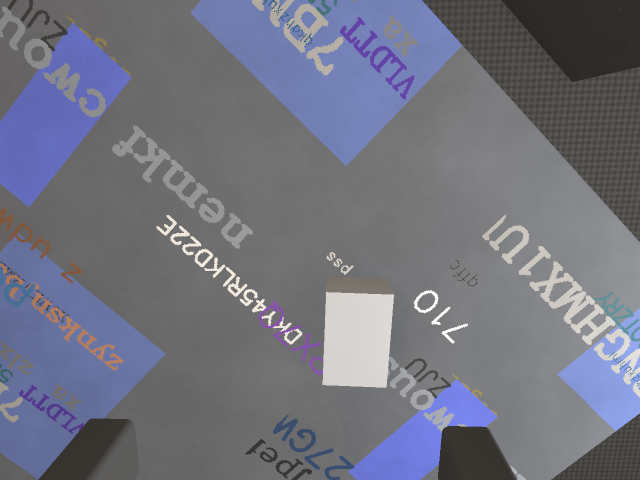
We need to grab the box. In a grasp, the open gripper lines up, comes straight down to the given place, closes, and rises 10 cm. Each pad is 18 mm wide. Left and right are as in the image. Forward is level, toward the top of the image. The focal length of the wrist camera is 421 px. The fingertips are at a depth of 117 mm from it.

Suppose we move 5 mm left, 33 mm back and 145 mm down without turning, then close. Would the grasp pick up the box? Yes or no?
No

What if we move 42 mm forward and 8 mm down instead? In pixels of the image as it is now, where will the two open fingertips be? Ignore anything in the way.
(135, 292) and (441, 297)

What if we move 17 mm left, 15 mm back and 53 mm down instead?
(158, 383) and (362, 387)
